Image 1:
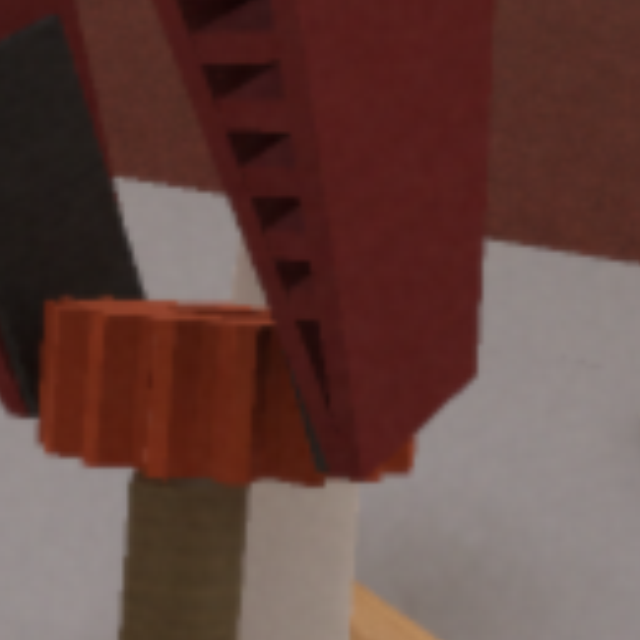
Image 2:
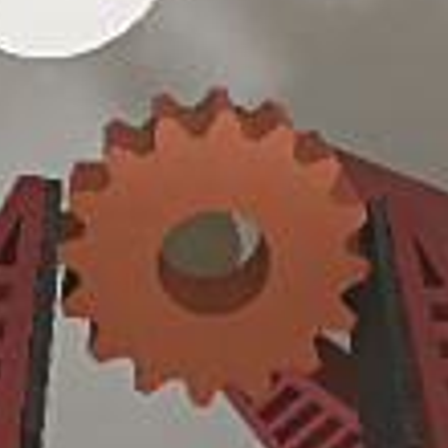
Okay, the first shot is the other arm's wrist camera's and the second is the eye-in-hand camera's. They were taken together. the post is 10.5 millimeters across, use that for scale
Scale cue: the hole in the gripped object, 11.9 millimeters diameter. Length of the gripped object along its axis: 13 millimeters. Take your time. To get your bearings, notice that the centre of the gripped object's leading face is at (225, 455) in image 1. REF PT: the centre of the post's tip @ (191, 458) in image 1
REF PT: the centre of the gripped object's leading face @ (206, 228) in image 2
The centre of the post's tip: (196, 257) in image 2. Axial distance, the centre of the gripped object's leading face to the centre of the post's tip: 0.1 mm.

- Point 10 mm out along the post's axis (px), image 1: (199, 344)
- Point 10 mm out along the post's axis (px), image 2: (201, 286)
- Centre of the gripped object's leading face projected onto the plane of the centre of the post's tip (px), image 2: (206, 228)
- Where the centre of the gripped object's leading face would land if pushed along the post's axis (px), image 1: (225, 457)
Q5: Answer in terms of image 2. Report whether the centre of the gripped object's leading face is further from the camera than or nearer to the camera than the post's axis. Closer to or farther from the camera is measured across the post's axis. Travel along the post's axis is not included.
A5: Nearer
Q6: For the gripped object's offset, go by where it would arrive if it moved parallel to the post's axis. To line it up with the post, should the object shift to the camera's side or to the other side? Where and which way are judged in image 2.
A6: the other side
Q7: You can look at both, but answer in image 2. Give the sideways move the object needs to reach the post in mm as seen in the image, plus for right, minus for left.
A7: -1.7 mm
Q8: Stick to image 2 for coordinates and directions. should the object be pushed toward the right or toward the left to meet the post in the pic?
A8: toward the left
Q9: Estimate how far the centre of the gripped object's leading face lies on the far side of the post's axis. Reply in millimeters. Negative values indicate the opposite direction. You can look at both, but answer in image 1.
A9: +2.0
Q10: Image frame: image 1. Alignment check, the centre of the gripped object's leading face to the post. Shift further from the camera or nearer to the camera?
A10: Nearer
